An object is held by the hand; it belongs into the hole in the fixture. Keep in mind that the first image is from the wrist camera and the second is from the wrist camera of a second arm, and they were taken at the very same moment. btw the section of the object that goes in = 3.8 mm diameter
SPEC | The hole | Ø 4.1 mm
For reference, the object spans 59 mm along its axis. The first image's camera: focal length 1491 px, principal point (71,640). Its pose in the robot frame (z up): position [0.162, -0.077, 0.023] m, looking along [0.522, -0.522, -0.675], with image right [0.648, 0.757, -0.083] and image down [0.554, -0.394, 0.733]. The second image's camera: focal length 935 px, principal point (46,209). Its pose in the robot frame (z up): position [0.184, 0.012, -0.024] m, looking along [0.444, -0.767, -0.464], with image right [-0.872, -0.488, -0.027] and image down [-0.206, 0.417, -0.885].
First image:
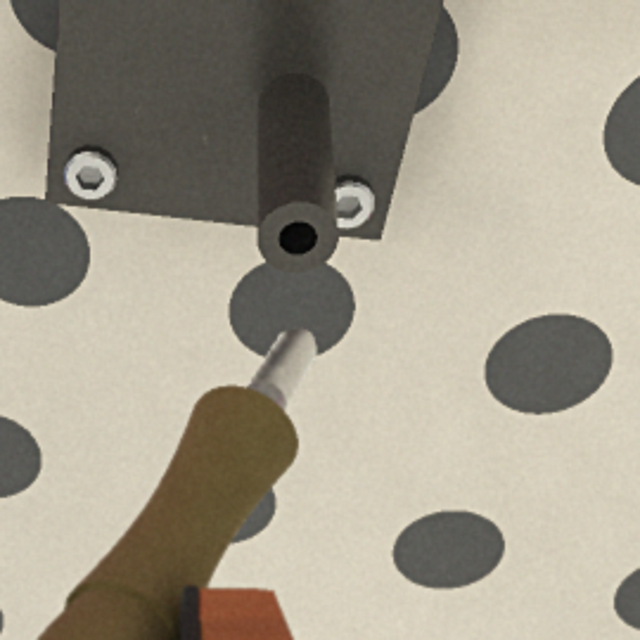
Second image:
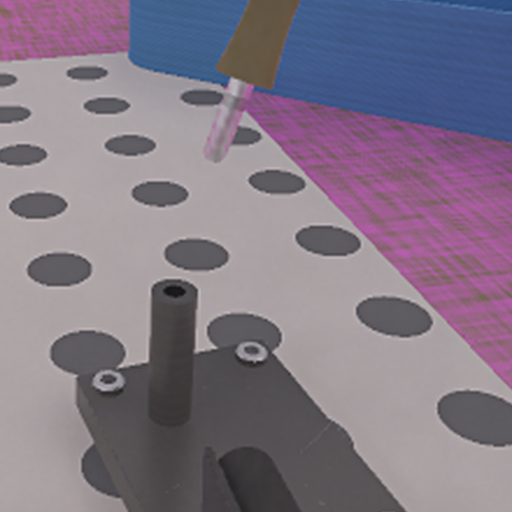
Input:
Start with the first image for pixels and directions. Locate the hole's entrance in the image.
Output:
(297,238)
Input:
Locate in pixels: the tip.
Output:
(301,340)
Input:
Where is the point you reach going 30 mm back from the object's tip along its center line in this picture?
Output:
(168,556)
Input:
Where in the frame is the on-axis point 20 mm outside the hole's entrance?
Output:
(301,351)
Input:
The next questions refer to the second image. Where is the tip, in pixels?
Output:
(211,159)
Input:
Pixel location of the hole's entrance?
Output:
(174,291)
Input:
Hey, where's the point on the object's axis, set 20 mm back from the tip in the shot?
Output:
(258,41)
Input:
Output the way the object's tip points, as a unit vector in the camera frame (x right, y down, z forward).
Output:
[-0.30, 0.90, 0.31]
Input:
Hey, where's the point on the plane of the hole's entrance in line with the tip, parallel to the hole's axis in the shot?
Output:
(202,313)
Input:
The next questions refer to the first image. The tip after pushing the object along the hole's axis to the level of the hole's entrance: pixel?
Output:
(295,166)
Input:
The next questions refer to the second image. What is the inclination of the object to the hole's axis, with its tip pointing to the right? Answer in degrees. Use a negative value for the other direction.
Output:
-18
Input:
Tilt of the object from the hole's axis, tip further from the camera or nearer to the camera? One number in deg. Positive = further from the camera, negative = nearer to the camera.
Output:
-12
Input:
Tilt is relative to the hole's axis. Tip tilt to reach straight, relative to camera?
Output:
12° away from the camera.
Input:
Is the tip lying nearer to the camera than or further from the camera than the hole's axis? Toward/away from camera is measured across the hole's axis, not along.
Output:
Nearer
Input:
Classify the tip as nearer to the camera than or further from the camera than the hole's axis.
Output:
Nearer
